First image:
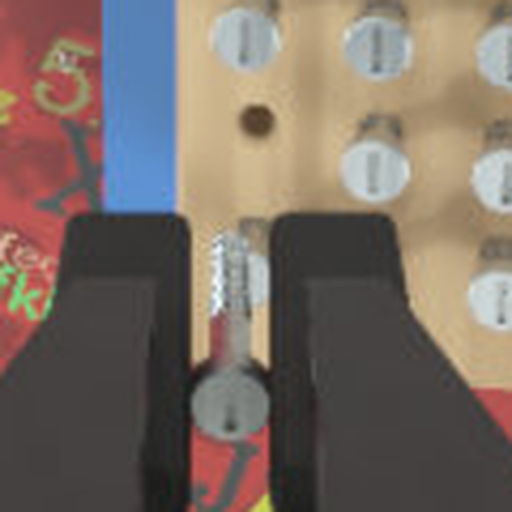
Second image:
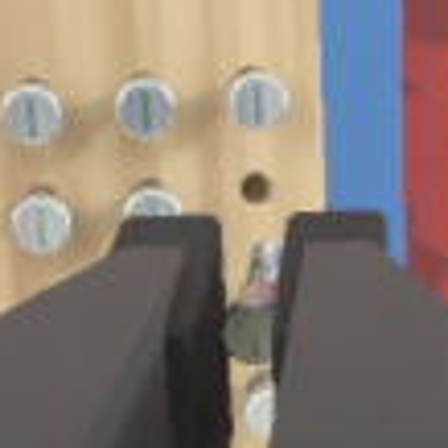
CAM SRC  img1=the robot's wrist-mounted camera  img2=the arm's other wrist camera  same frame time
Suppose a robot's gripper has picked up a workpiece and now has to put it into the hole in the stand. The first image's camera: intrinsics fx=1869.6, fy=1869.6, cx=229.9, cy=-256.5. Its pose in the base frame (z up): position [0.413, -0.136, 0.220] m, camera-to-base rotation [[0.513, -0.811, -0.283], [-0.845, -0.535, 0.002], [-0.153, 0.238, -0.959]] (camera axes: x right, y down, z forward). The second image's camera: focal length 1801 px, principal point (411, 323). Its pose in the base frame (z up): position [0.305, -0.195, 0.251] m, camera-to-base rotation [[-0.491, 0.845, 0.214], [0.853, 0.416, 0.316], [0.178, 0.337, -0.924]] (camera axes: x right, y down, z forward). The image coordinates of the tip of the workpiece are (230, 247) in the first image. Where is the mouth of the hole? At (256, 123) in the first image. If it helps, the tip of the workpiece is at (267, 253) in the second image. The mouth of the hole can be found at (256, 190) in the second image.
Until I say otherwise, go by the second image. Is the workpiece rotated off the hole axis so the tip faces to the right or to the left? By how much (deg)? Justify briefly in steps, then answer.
Tip at (267, 253)
20 mm back along its center line: (255, 330)
If it were straight, that would be at (293, 327)
The difference has a component of 36.0 px to the left
At about 12.17 px/mm, that's 36.0 / 12.17 = 3.0 mm
Its back end leans asin(3.0 / 20) = 9° that way, so its tip points to the right
Answer: 9° right

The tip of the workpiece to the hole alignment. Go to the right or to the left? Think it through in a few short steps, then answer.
Tip at (267, 253), hole at (256, 190)
Gap along the axis ≈ 21.6 mm
Pushed straight in, it lands at (246, 190)
Its miss has a component of 9.2 px to the left
Scale that way ≈ 9.65 px/mm
Offset = 9.2 / 9.65 = 1.0 mm
Answer: right
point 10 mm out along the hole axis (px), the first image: (239, 175)
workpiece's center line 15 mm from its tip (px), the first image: (230, 356)
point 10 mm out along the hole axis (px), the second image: (265, 218)
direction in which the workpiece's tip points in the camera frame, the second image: [-0.03, -0.35, 0.94]
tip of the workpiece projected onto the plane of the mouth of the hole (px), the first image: (268, 125)

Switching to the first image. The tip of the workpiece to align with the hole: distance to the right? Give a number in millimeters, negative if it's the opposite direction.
-1.0

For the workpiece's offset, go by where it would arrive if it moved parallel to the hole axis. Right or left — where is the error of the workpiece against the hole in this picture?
Right

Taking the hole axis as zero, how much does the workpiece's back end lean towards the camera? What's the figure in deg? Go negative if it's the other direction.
3
